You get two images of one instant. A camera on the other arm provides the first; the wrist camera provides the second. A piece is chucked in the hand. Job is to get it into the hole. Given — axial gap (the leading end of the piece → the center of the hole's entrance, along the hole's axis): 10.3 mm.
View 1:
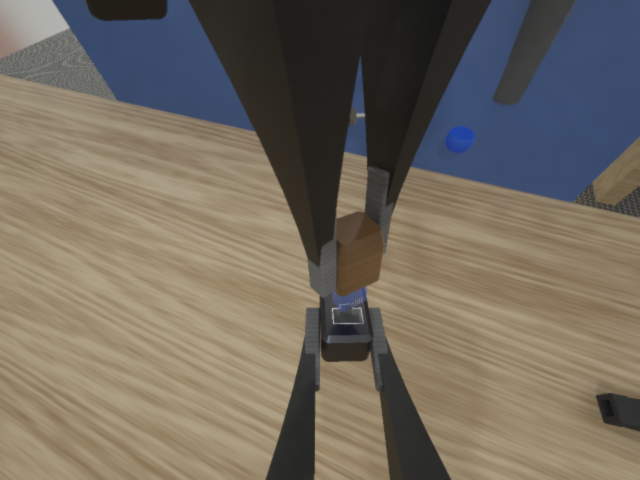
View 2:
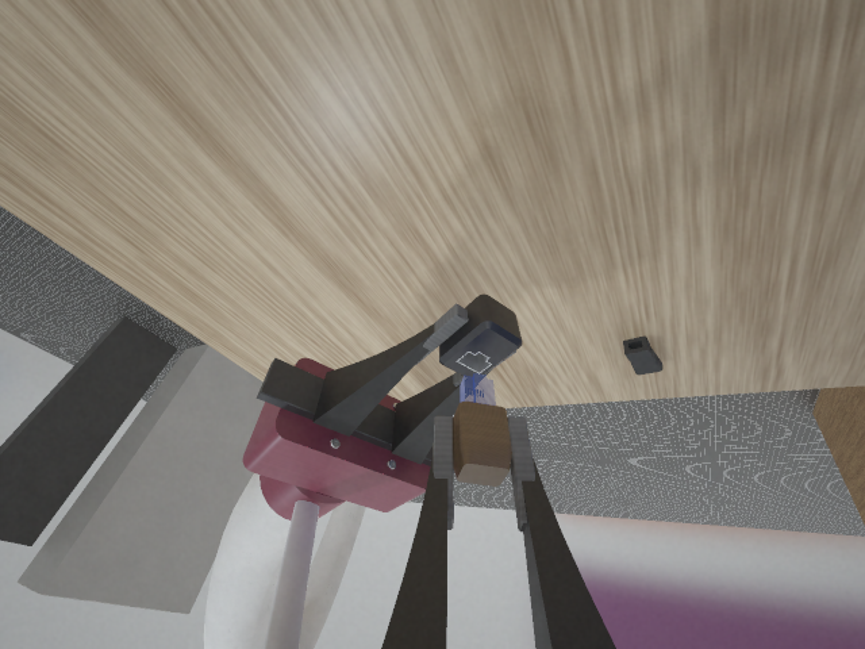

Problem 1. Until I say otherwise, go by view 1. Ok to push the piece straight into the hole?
Not yet. Tilt the piece's tail end 2° to the right, pivoting on its tip. Twist it 26° clockwise, as seen from its tail end. Then guide it straight in.
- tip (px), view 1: (349, 301)
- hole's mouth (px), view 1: (347, 315)
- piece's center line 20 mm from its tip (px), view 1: (350, 266)
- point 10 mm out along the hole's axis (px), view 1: (349, 301)
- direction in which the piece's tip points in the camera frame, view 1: [0.04, 0.75, 0.66]
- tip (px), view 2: (476, 382)
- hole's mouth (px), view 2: (474, 362)
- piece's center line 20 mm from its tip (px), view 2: (479, 426)
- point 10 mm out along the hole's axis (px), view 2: (476, 382)
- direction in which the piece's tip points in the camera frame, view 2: [0.04, -0.66, 0.75]
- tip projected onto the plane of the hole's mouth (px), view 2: (474, 362)
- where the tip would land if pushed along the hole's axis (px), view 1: (347, 315)
